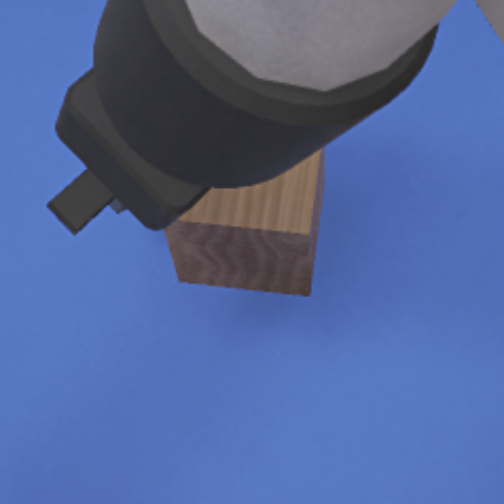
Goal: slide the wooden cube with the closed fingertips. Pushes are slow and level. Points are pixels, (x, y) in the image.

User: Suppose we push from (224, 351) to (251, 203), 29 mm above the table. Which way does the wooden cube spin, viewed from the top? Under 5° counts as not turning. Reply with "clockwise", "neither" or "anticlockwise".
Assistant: neither
